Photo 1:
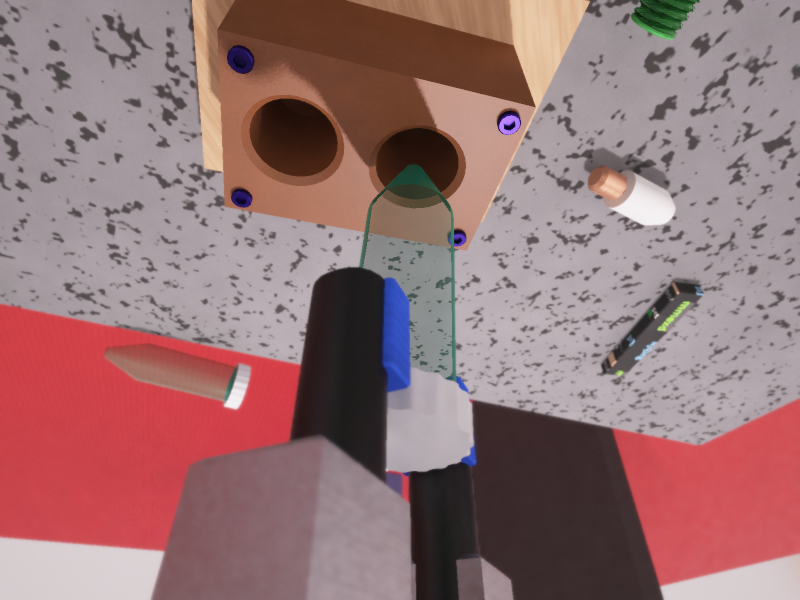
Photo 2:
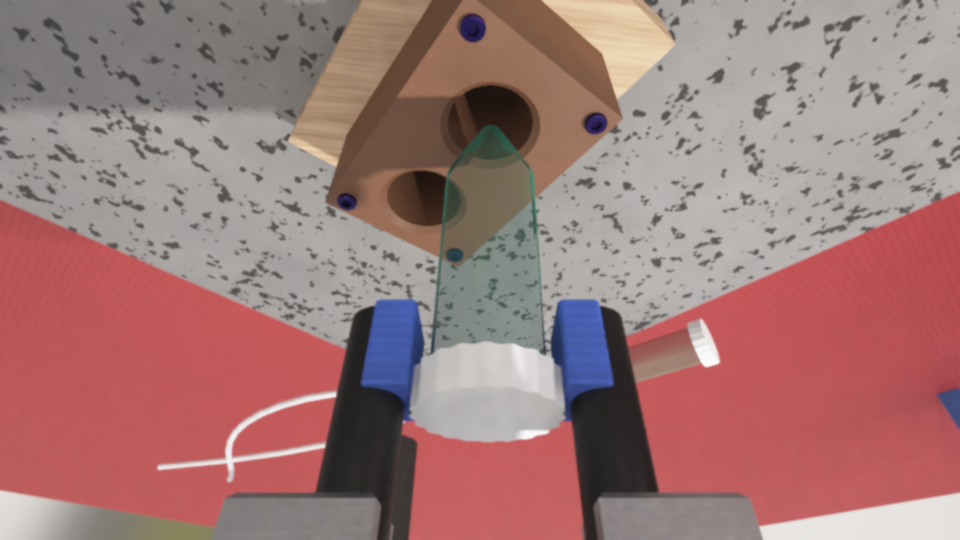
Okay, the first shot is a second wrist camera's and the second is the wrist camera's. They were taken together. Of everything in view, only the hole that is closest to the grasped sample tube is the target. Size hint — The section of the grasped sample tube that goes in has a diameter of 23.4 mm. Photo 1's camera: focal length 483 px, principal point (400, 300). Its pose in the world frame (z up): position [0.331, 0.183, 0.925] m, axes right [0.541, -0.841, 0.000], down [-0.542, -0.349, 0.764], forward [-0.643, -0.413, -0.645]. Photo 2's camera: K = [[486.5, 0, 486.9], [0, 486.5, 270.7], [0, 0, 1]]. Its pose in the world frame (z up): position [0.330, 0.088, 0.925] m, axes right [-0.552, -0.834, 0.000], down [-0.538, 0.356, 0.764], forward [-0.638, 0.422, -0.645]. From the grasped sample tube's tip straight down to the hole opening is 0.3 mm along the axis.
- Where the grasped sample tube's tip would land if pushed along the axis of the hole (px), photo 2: (490, 132)
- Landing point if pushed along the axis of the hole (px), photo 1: (413, 171)
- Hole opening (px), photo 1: (417, 170)
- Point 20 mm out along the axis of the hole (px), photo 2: (490, 172)
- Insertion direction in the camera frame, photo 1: [0.00, -0.76, 0.64]
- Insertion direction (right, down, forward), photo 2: [0.00, -0.76, 0.64]
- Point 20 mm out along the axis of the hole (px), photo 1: (418, 213)
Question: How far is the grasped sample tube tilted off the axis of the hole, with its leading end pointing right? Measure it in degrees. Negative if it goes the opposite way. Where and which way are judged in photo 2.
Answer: 1
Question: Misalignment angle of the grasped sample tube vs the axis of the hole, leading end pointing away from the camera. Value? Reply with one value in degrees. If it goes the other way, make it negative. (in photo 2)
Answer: -3
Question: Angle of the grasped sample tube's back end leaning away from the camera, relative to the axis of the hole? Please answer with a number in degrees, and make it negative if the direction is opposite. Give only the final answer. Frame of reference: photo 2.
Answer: 3
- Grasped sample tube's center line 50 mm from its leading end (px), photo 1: (404, 302)
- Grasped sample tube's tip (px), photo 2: (490, 133)
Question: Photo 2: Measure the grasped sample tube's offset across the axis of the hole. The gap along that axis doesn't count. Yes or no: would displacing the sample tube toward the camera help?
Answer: Yes
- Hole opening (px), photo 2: (490, 128)
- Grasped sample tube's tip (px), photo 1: (413, 172)
